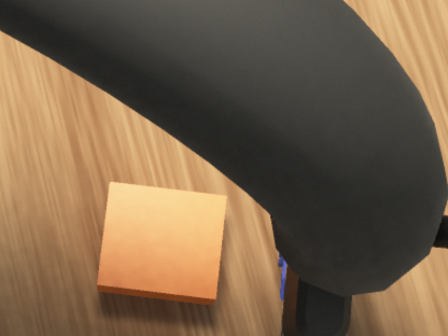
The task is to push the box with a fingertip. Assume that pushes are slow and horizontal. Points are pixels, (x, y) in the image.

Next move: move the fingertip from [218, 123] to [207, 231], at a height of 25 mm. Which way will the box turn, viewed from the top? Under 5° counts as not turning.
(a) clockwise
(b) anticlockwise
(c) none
a
